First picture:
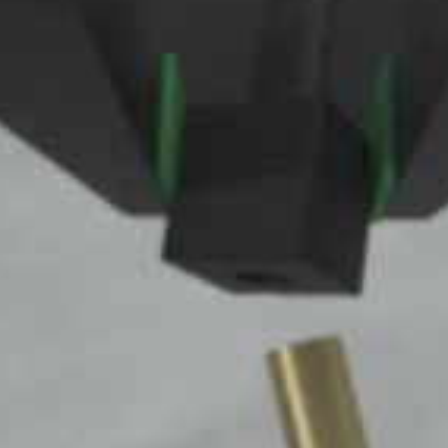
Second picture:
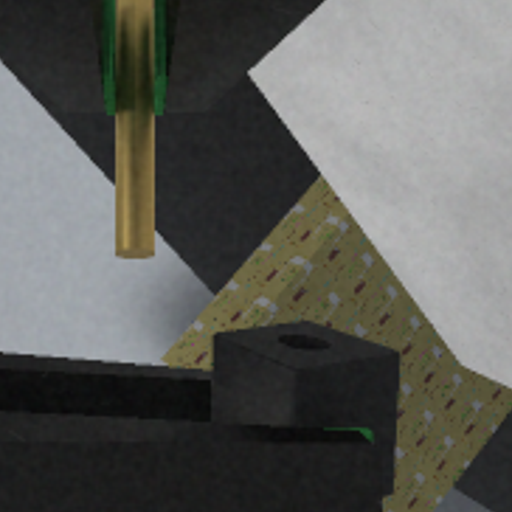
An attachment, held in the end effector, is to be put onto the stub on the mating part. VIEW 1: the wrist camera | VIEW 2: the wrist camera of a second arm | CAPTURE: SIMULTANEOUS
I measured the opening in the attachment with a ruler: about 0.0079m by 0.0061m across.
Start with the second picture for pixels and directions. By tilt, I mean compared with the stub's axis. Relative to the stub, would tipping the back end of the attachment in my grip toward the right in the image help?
Yes
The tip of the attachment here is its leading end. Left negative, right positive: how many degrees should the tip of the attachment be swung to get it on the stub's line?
-3°
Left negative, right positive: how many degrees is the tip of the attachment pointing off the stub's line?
3°
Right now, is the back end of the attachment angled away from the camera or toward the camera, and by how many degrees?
Away from the camera, 20 degrees
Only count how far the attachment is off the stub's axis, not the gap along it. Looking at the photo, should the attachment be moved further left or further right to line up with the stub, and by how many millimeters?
Further left, 22.3 mm
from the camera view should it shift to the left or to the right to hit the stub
to the left
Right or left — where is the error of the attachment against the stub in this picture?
Right
